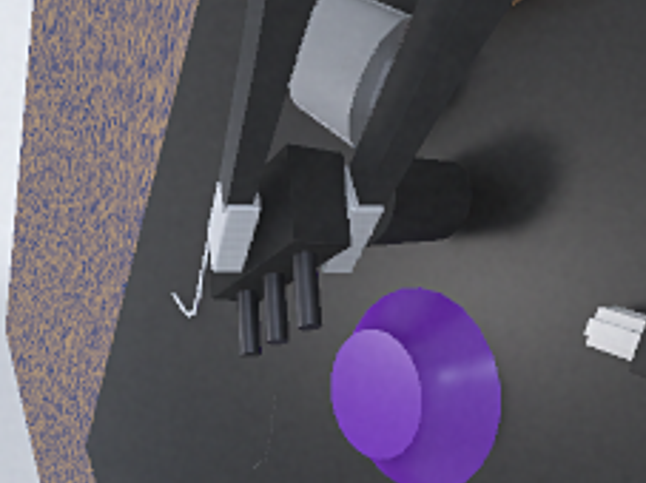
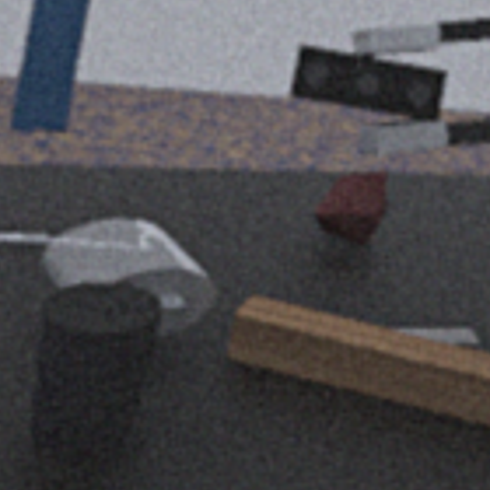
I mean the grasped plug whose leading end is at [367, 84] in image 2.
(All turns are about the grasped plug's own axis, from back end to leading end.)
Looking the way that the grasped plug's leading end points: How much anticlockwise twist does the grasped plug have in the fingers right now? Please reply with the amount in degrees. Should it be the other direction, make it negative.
15

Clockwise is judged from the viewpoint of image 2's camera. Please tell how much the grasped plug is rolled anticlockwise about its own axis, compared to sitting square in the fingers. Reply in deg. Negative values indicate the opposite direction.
-15

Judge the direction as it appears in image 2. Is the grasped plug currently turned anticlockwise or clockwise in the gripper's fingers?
Clockwise

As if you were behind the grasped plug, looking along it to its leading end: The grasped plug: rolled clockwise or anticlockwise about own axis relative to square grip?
Anticlockwise

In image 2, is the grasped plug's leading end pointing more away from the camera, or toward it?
Toward
